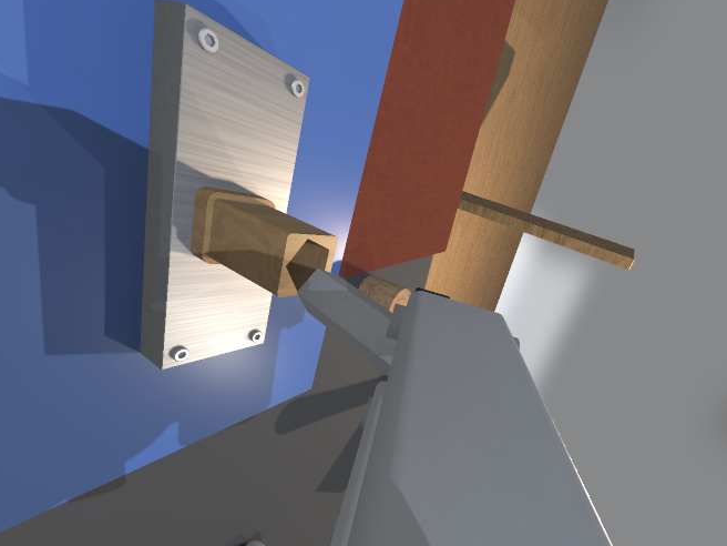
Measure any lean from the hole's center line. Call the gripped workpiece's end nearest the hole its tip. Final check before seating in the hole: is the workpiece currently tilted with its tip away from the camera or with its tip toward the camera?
It is tilted with its tip 4° away from the camera.

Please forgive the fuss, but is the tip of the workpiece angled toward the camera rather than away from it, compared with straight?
No

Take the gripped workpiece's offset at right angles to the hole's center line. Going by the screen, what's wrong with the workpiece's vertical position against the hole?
It's low

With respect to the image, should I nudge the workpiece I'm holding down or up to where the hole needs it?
up

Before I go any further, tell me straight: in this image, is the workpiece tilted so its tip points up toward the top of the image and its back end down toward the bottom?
Yes
